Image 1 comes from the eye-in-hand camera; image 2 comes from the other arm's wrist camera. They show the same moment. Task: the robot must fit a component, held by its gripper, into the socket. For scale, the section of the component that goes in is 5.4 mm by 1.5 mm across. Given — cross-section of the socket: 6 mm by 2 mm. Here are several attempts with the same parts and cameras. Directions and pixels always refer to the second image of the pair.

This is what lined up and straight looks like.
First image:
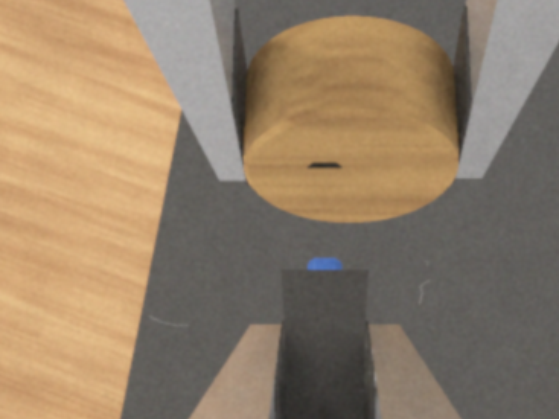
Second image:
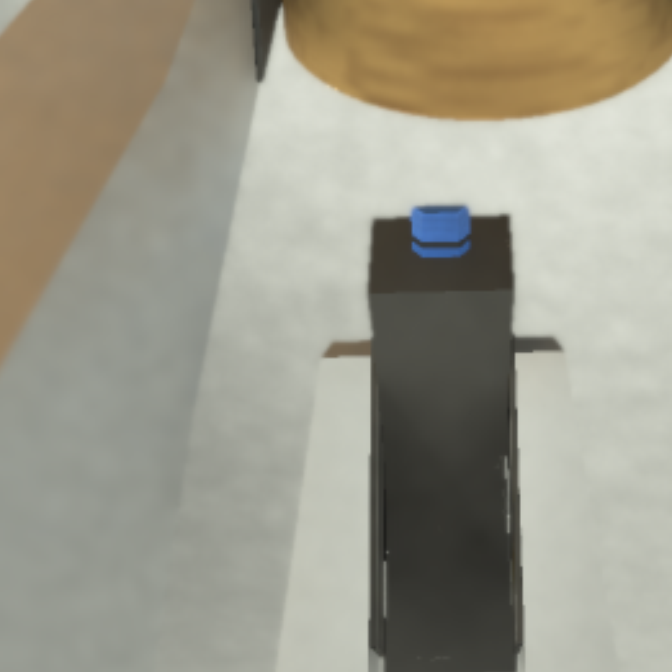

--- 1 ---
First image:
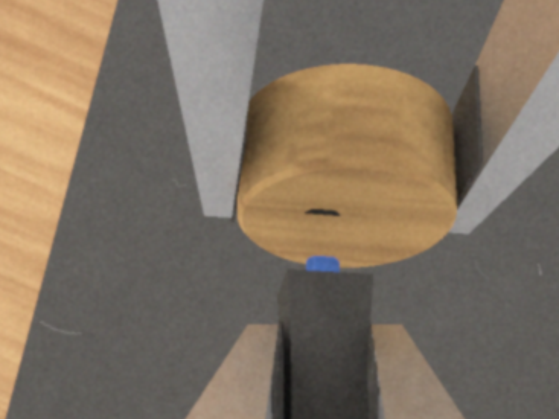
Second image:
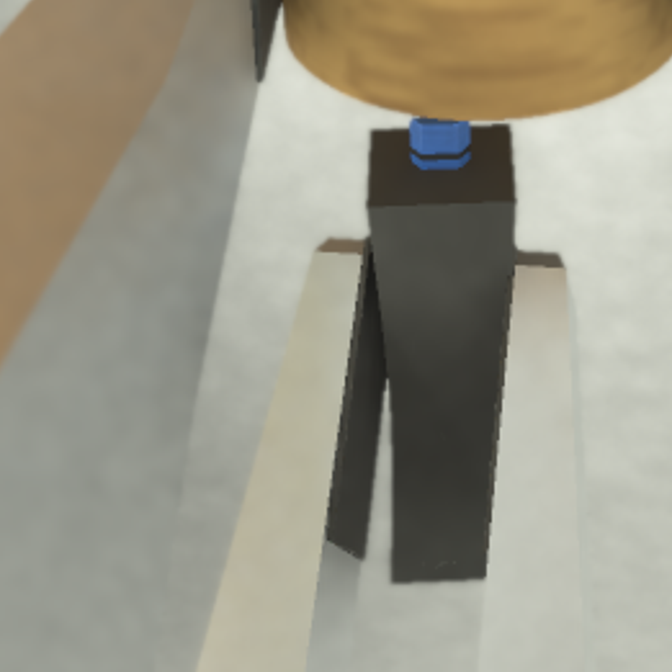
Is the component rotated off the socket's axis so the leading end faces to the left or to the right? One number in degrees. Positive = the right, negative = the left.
-1

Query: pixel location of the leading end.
[439, 120]

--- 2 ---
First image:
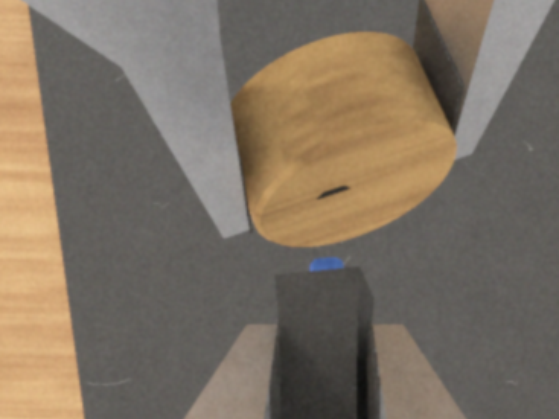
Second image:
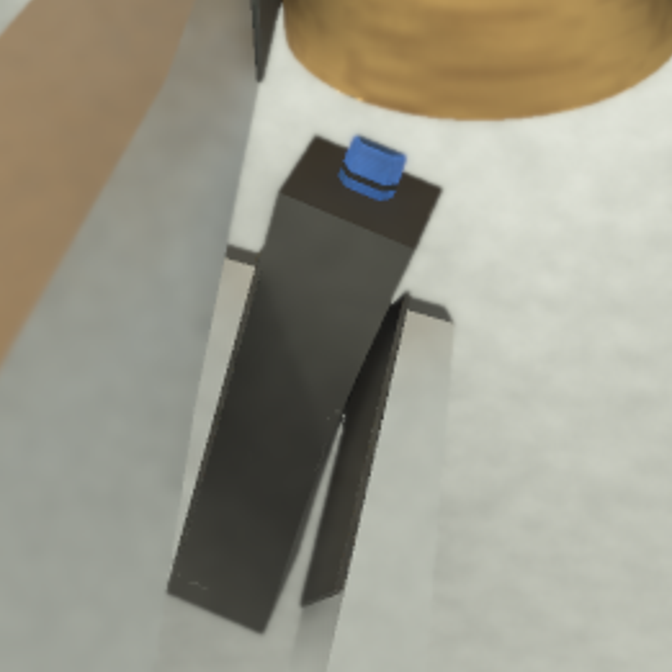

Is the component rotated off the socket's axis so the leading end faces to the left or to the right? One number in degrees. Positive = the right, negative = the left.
+20

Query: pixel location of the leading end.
[379, 146]

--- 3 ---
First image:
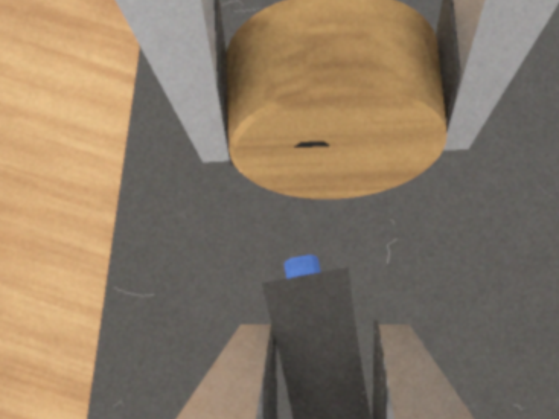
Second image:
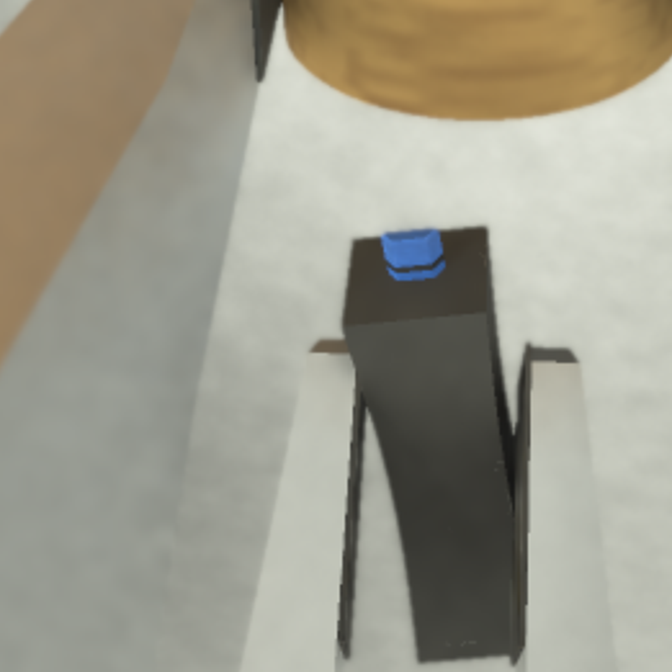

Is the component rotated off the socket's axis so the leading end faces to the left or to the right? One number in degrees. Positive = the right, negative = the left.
-7

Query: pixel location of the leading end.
[408, 234]

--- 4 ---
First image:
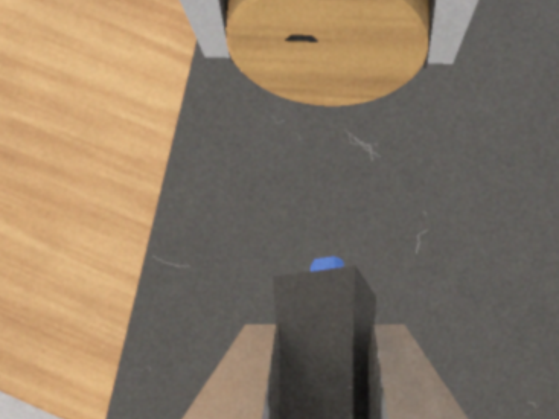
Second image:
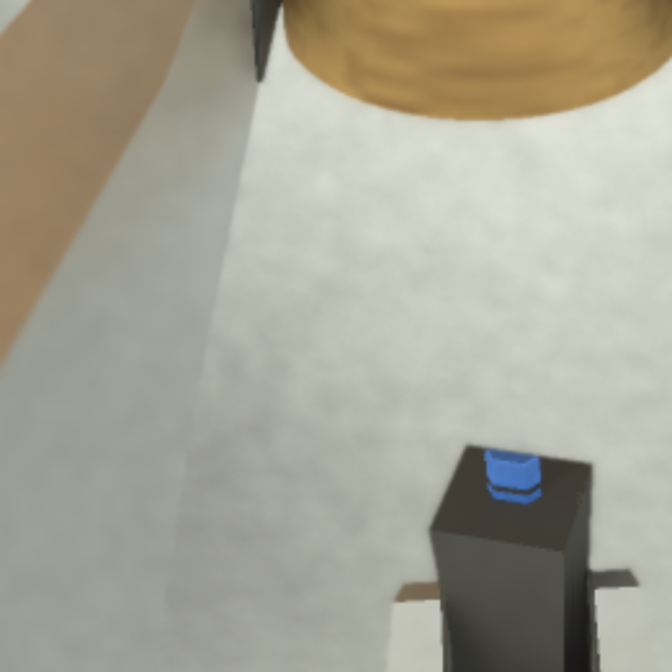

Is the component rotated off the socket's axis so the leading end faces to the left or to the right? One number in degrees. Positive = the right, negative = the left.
-3

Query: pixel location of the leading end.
[510, 456]

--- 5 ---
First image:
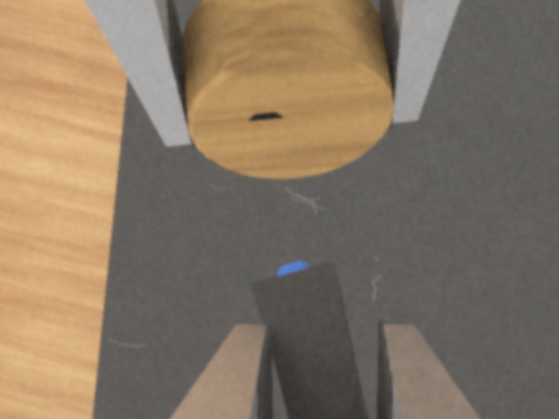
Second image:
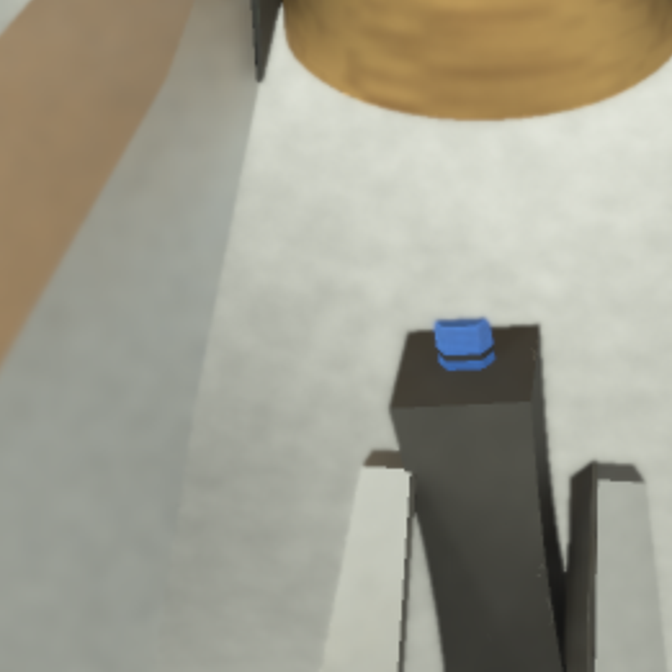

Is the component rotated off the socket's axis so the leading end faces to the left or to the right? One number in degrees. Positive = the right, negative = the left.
-7

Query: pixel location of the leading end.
[460, 322]
